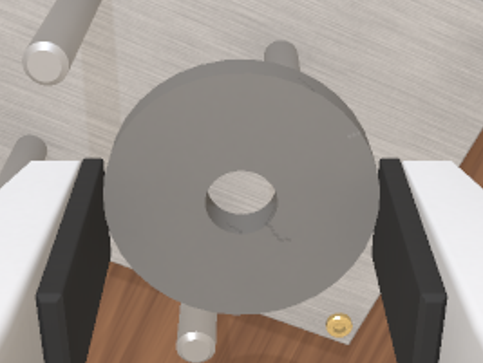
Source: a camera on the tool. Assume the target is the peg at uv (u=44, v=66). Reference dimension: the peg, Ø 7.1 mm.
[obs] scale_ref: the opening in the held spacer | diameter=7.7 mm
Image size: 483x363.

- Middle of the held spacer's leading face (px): (241, 184)
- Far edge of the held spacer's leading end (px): (204, 288)
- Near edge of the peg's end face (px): (47, 50)
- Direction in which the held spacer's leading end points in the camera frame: [0.00, -0.48, 0.88]
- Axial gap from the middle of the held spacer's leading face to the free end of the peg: 40.4 mm
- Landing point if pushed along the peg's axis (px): (241, 56)

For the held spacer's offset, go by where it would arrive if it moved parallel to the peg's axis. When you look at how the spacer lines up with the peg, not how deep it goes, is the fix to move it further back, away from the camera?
Yes

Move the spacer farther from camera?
Yes

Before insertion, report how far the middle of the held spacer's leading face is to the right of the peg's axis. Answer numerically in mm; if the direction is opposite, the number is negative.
27.8

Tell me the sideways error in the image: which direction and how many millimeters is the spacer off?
Right, 27.8 mm

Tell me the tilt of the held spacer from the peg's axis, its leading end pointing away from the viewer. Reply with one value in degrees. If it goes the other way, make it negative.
0
